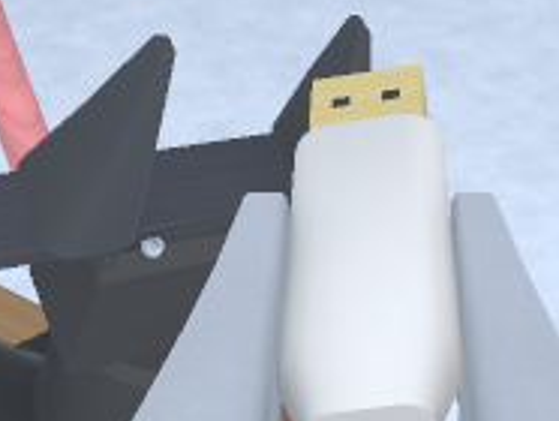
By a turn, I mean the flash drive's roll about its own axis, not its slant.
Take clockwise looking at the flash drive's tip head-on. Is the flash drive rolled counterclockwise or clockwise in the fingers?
clockwise
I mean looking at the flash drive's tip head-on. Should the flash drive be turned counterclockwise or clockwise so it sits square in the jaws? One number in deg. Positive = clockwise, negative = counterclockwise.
-10.2
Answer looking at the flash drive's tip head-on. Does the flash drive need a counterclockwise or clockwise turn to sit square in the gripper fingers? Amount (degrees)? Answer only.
counterclockwise, 10.2°
